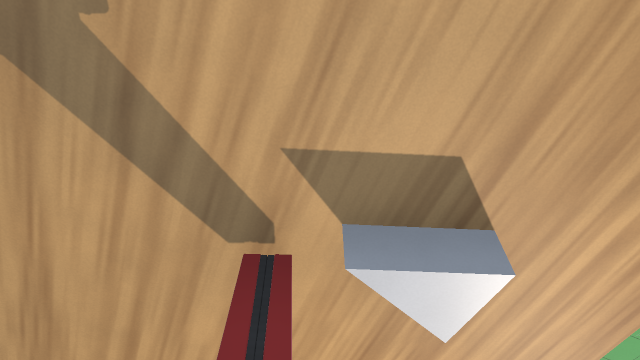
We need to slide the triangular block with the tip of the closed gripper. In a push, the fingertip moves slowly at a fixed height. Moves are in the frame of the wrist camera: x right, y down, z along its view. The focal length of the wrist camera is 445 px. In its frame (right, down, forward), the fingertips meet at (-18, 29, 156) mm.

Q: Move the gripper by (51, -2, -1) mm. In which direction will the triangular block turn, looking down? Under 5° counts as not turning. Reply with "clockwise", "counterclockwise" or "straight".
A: clockwise
